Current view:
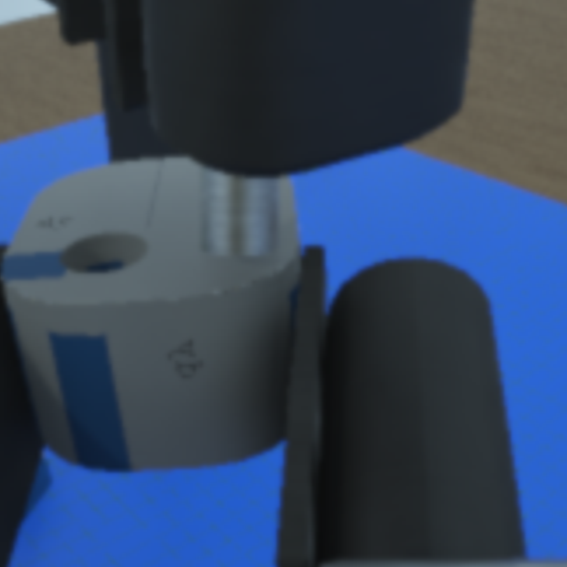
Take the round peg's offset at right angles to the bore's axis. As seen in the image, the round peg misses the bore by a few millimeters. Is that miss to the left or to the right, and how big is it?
To the right, 11 mm
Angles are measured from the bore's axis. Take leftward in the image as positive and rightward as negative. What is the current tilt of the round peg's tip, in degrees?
6°
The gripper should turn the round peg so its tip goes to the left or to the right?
So the tip goes to the right.
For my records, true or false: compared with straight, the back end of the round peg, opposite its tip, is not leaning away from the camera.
False
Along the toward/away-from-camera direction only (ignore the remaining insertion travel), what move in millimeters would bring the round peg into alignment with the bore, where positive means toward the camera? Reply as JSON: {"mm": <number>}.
{"mm": -6}
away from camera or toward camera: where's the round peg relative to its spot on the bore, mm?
toward camera, 6 mm
